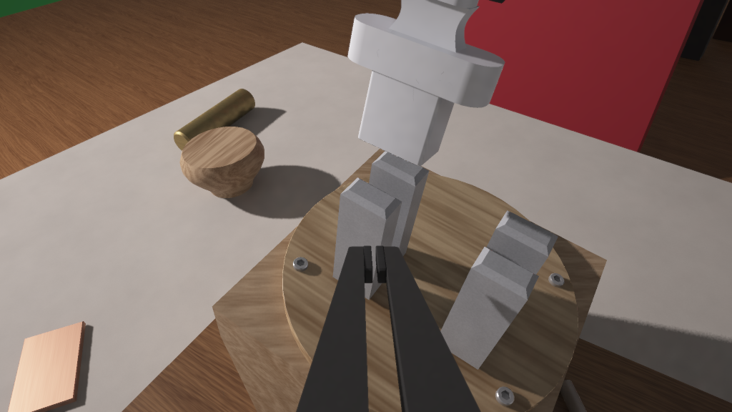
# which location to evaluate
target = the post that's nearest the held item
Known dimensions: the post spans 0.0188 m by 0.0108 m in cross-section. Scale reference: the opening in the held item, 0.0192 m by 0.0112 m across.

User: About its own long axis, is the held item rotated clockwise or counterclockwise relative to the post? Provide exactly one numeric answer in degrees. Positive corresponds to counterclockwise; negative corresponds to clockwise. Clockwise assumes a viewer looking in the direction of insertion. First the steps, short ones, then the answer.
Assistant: Across its leading end, its midline runs from (368, 131) to (430, 158)
Matched to the post, that would run from (368, 131) to (429, 159)
So it's rolled about 1° counterclockwise
So: 1

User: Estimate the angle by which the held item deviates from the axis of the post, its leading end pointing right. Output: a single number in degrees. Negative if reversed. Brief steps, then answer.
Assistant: Leading end at (398, 144)
30 mm back along its center line: (421, 58)
If it were straight, that would be at (414, 66)
The difference has a component of 5.6 px right
At about 3.33 px/mm, that's 5.6 / 3.33 = 1.7 mm
Its rear end leans asin(1.7 / 30) = 3° that way, so its leading end points left
So: -3

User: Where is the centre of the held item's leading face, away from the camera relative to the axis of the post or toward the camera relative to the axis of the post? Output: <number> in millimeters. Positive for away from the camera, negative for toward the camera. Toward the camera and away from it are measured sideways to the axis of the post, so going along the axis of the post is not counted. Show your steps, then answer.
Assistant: Leading end at (398, 144), post at (401, 163)
Gap along the axis ≈ 12.3 mm
Pushed straight on, it lands at (393, 170)
Its miss has a component of 8.9 px toward the camera
Scale that way ≈ 1.82 px/mm
Offset = 8.9 / 1.82 = 4.9 mm
So: -4.9

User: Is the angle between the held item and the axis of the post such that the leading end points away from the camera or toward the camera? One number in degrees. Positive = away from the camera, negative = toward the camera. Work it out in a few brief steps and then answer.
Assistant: If it were straight, the held item would be seen about 51° from end-on
It's seen about 64° from end-on
Its rear end leans 64 - 51 = 13° away from the camera, so its leading end points toward the camera
So: -13

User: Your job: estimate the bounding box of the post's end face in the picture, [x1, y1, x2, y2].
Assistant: [379, 150, 423, 177]

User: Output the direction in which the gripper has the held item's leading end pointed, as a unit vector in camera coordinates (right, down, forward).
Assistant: [-0.19, 0.79, 0.58]

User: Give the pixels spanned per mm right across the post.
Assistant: 2.7

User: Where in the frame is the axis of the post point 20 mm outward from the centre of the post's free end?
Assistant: (411, 119)
